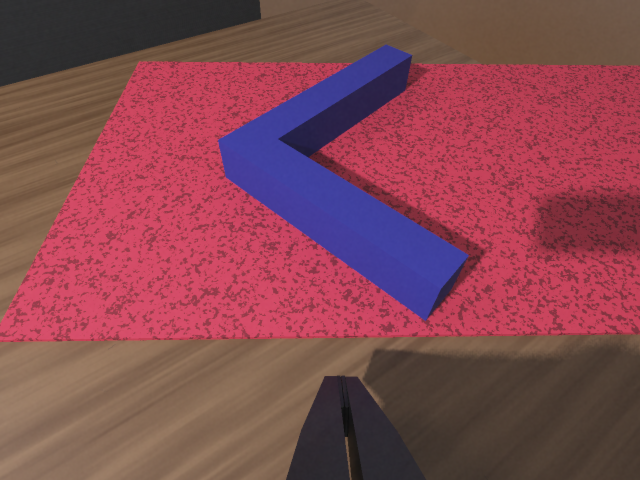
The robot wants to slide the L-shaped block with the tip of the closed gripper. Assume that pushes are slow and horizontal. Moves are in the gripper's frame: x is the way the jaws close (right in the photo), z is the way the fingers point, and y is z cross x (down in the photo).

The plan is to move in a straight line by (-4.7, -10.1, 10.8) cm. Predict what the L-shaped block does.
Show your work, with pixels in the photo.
The push goes from (340, 388) to (258, 140).
In the photo, it goes mostly up.
The center of mass is at (333, 151). Projected to the push's height, it's at (334, 139).
The push's line passes left of the center of mass.
Pushing up, left of the center of mass, turns it clockwise.
Answer: It slides, and turns clockwise by about 10° (seen from above).
